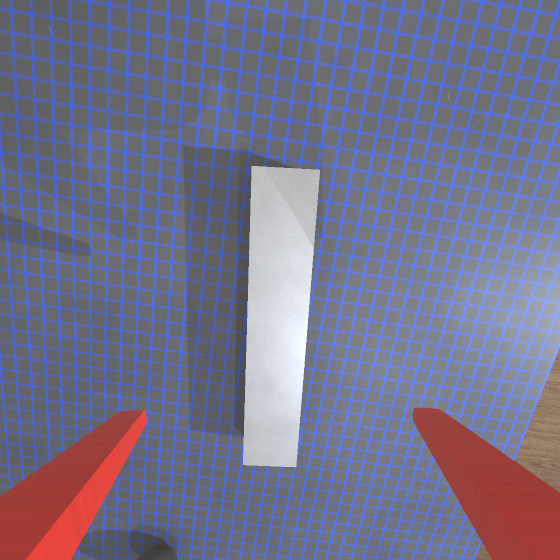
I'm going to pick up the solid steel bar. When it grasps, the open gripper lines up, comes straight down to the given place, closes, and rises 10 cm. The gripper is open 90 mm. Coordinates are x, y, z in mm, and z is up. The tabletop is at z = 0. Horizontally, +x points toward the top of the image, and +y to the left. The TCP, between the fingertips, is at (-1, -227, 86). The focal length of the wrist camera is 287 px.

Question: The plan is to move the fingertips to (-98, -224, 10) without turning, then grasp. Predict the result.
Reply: The fingers miss it, and close on air.

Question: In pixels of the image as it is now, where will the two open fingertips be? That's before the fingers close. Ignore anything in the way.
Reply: (207, 463) and (341, 462)

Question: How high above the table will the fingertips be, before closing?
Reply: 10 mm
